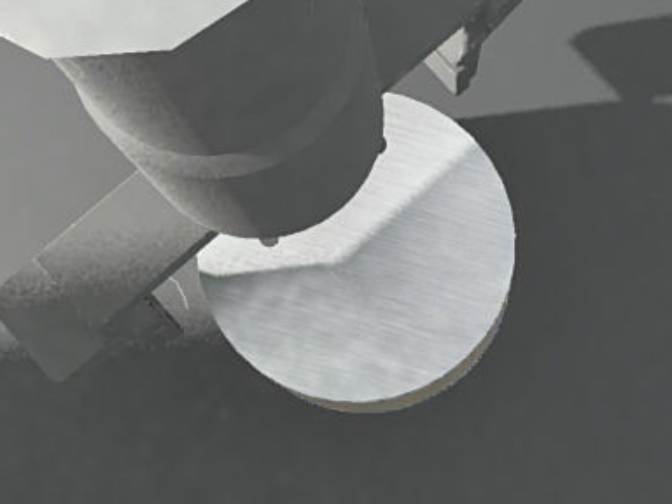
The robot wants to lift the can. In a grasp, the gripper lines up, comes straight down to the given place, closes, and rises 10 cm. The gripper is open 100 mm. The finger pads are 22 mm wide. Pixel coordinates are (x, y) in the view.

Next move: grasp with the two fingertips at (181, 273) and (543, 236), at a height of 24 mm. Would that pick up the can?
Yes
